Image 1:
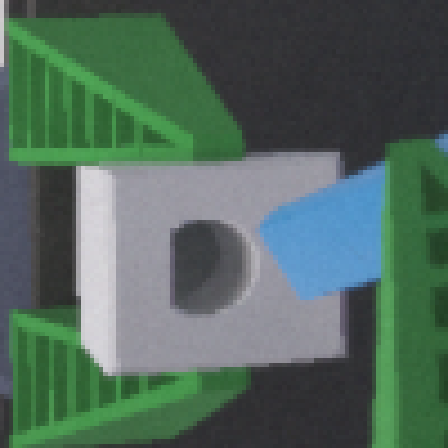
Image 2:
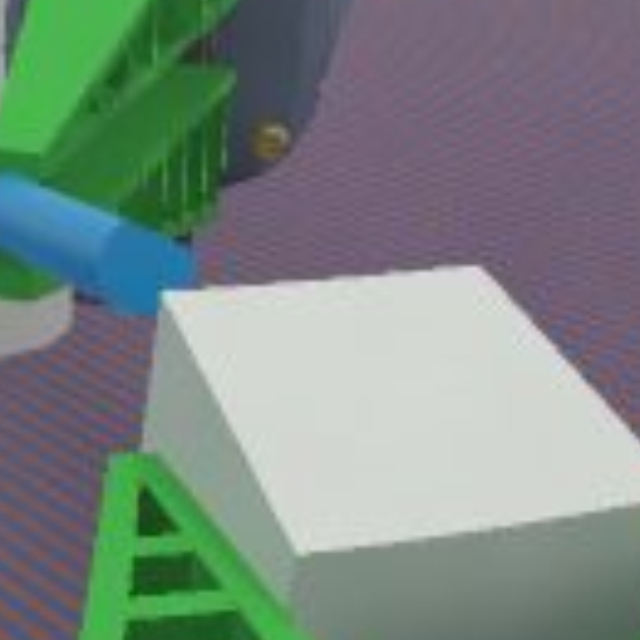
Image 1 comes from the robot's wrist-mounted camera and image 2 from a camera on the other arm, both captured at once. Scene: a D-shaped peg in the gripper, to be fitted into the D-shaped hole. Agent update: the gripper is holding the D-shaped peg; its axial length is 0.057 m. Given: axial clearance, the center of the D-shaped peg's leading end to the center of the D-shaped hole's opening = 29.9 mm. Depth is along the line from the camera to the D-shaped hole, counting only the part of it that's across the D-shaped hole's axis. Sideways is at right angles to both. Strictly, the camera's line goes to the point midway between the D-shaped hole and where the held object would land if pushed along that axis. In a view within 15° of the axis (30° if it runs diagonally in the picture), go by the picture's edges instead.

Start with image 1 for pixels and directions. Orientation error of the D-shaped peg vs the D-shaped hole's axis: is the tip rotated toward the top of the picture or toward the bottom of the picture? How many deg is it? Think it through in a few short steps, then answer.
Tip at (301, 250)
10 mm back along its center line: (356, 231)
If it were straight, that would be at (329, 258)
The difference has a component of 23.0 px toward the top of the picture
At about 11.78 px/mm, that's 23.0 / 11.78 = 2.0 mm
Its rear end leans asin(2.0 / 10) = 12° that way, so its tip points toward the bottom of the picture
Answer: 12° down

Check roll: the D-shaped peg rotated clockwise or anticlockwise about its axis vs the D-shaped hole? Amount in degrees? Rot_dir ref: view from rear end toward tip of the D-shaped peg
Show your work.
Across its tip, its midline runs from (275, 209) to (327, 292)
Matched to the D-shaped hole, that would run from (296, 201) to (306, 300)
So it's rolled about 28° anticlockwise
Answer: 28° anticlockwise

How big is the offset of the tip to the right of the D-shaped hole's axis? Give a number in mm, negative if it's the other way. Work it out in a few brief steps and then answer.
Tip at (301, 250), D-shaped hole at (205, 267)
Gap along the axis ≈ 29.9 mm
Pushed straight in, it lands at (236, 233)
Its miss has a component of 31.8 px to the right
Scale that way ≈ 9.58 px/mm
Offset = 31.8 / 9.58 = 3.3 mm
Answer: 3.3

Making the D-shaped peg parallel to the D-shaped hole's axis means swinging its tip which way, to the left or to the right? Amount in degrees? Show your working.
Tip at (301, 250)
10 mm back along its center line: (356, 231)
If it were straight, that would be at (329, 258)
The difference has a component of 29.2 px to the right
At about 12.07 px/mm, that's 29.2 / 12.07 = 2.4 mm
Its rear end leans asin(2.4 / 10) = 14° that way, so its tip points to the left
Answer: 14° right

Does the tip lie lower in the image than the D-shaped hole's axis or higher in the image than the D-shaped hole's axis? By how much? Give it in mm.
3.4 mm higher
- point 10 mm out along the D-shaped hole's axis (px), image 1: (223, 274)
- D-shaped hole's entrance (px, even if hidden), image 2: (298, 404)
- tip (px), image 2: (147, 263)
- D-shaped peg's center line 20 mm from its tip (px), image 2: (55, 223)
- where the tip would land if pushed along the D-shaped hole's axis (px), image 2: (244, 449)

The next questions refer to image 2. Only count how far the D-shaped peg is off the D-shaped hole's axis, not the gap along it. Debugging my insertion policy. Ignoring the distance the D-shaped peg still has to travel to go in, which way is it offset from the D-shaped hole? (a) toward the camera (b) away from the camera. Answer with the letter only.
b

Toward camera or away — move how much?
1.1 mm toward the camera.
